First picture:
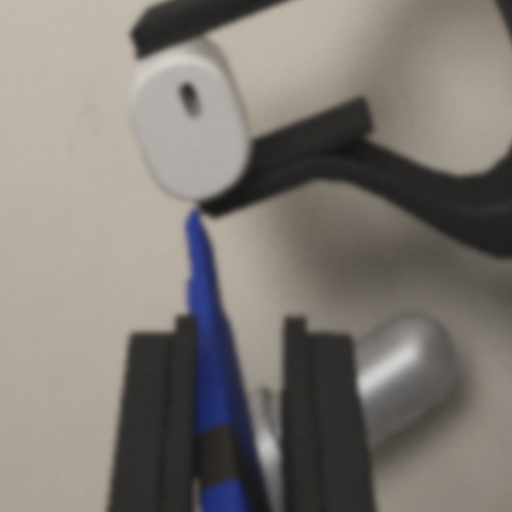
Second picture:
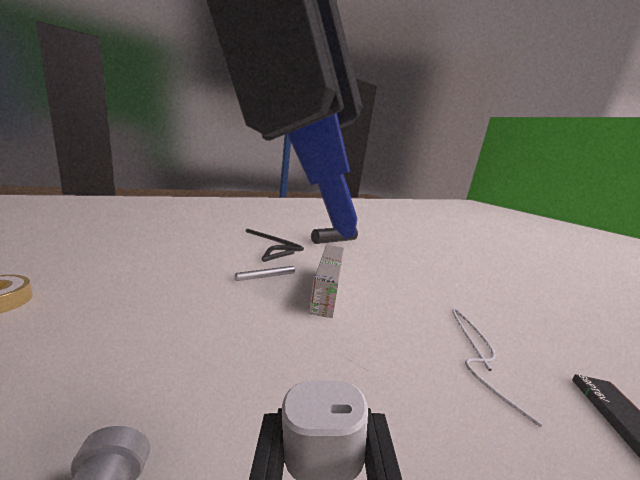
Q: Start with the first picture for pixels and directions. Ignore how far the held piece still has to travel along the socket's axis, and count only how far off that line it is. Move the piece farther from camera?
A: Yes
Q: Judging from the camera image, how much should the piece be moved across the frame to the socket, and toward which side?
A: 1.1 mm toward the left
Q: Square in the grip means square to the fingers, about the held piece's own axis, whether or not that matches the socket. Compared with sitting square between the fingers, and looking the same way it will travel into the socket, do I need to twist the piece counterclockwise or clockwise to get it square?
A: clockwise
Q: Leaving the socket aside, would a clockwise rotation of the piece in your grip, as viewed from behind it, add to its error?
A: No
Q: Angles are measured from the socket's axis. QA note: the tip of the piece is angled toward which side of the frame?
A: Left
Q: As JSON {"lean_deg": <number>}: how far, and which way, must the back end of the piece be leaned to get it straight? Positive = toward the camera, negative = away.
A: {"lean_deg": 18}
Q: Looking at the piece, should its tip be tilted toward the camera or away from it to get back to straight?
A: away
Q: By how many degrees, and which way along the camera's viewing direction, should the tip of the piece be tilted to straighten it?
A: 18° away from the camera
